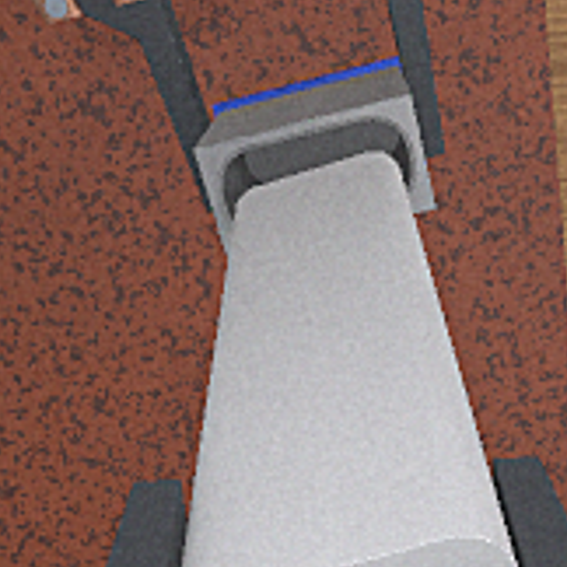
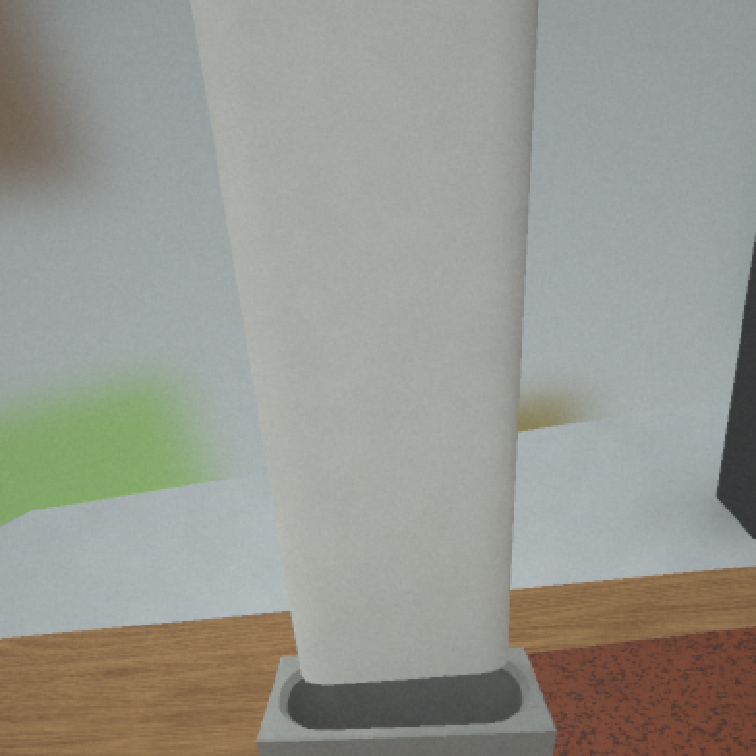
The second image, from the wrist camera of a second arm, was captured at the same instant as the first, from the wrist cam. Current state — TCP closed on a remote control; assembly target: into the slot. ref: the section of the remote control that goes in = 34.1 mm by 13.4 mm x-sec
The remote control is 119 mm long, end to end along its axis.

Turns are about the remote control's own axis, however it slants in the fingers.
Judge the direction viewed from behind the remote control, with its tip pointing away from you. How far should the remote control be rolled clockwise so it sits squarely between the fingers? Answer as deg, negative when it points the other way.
14
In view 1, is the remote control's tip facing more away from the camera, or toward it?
away
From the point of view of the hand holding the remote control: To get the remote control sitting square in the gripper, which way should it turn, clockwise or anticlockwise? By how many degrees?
14 degrees clockwise
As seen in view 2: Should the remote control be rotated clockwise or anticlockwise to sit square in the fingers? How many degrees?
14 degrees clockwise
